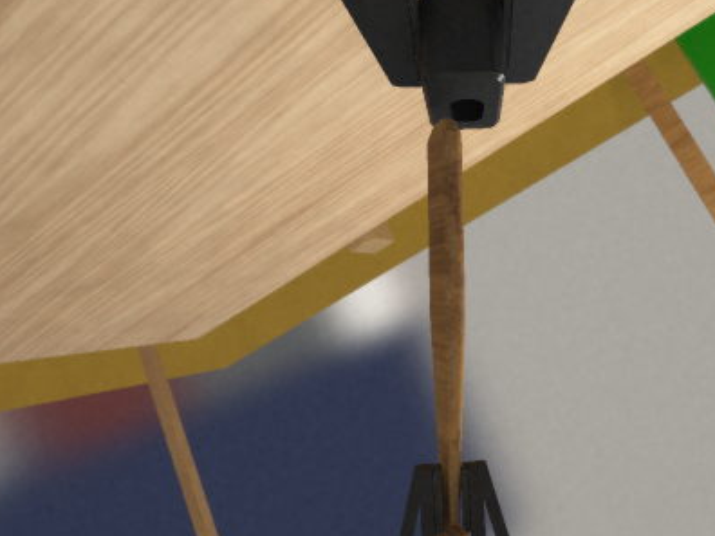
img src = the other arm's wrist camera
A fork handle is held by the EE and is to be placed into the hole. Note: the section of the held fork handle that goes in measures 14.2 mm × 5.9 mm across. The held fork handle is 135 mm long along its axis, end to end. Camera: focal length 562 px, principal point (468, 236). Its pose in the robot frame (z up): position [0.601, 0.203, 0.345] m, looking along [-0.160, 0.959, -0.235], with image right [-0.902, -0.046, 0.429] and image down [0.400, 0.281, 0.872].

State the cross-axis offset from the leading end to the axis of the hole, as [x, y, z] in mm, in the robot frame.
[-5.5, -0.5, 2.4]
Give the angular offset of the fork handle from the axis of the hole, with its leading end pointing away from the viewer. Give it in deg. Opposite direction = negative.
-2
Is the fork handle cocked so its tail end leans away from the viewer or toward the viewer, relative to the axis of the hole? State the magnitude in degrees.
Away, 2°
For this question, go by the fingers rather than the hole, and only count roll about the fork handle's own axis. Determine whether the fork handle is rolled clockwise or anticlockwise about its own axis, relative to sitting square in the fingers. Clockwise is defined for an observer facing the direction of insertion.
Clockwise
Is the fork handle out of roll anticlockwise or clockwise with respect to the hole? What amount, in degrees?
Clockwise, 23°
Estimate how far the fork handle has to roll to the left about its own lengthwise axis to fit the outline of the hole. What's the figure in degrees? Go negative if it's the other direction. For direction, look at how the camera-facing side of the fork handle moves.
23
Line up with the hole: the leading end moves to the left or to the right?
Right
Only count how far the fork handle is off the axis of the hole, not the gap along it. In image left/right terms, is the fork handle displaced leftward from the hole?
Yes
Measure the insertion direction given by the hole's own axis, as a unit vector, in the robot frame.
[-0.39, -0.15, -0.91]
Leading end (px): (443, 123)
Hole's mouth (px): (466, 111)
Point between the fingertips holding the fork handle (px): (450, 465)
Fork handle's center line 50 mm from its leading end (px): (447, 321)
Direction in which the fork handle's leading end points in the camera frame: [-0.02, -1.00, 0.09]
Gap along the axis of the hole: 3 mm
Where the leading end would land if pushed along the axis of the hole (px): (443, 112)
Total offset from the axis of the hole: 6 mm
